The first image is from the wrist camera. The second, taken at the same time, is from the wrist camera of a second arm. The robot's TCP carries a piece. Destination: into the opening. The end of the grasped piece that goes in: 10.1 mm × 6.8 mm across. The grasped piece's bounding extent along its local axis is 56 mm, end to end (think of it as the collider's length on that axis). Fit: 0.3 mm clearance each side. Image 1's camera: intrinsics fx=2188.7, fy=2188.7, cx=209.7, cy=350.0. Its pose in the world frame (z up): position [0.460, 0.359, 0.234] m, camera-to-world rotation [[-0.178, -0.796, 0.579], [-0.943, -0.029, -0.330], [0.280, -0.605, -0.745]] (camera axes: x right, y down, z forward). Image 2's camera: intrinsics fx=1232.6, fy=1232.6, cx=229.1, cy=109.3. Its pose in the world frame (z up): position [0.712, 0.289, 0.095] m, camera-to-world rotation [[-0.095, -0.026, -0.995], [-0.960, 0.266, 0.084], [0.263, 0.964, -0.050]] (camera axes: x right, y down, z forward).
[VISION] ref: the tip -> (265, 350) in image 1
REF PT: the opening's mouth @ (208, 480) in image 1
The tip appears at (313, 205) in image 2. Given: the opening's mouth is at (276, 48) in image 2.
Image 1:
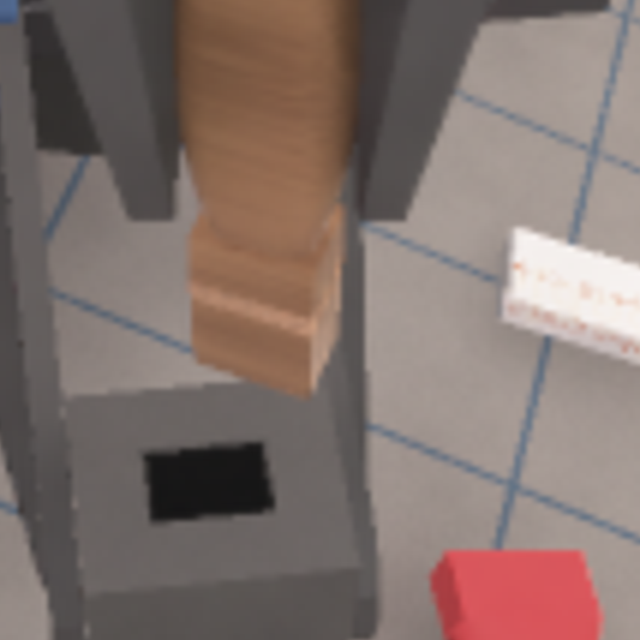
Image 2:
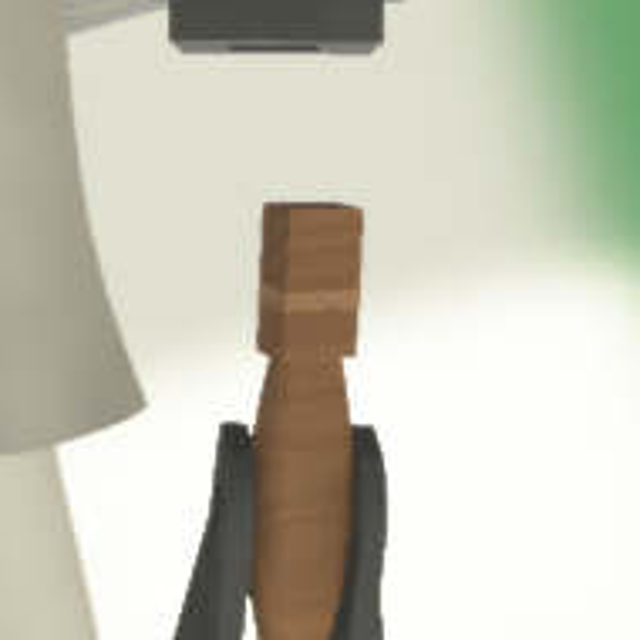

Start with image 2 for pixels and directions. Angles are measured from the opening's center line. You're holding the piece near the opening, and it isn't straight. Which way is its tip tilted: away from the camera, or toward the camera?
toward

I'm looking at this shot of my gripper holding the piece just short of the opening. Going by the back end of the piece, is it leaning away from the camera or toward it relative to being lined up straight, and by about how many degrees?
Away from the camera, 3°

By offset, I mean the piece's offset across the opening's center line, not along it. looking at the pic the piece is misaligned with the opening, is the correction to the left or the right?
to the left

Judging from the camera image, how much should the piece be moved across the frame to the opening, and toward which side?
4.6 mm toward the left

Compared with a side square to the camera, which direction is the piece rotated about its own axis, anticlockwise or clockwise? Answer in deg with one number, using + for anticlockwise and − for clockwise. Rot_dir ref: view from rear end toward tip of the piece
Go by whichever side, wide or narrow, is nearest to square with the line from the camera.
-31

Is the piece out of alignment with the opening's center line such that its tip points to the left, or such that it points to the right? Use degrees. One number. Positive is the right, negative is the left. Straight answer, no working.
2

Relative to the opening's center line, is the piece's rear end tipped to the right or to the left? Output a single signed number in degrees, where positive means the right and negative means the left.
-2

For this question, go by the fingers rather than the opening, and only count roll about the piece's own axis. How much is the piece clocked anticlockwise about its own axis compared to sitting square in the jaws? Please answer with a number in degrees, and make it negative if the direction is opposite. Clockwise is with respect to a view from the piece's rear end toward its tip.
-21

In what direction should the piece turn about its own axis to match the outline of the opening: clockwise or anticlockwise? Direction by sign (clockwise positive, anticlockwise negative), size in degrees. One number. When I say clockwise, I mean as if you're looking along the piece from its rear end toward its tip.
-29
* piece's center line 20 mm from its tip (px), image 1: (266, 206)
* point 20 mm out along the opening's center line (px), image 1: (210, 347)
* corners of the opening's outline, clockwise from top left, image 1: (144, 451), (261, 440), (273, 509), (152, 520)
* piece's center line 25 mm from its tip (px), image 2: (303, 411)
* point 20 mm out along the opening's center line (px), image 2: (274, 214)
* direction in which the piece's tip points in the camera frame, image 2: [0.04, -1.00, -0.04]
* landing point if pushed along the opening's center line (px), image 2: (314, 48)
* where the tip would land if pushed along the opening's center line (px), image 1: (259, 474)

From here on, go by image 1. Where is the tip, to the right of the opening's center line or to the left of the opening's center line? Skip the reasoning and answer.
right

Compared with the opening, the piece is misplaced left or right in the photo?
Right
